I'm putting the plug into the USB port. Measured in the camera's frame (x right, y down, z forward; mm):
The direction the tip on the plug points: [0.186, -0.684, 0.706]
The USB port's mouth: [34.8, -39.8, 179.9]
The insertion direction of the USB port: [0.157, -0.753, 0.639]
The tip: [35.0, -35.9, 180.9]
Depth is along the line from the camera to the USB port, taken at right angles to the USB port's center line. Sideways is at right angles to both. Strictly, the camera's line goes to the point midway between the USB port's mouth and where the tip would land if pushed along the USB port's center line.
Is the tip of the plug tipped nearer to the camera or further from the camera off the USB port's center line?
further

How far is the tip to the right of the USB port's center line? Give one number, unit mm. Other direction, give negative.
0.3

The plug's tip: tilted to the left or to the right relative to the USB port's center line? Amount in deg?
1 degree right

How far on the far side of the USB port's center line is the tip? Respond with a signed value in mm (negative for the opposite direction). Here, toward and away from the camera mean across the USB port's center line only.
3.4
